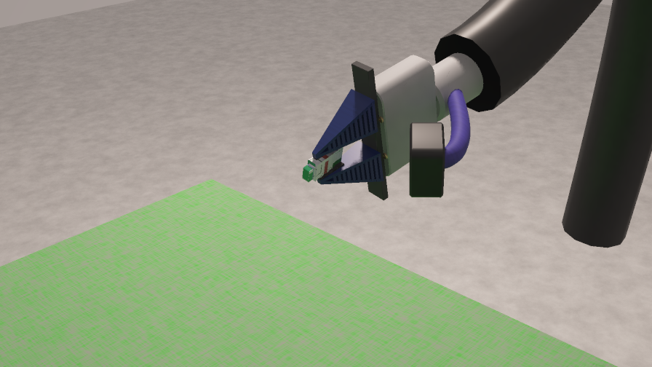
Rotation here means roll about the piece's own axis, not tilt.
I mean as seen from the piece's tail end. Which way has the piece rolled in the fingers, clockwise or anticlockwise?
Anticlockwise
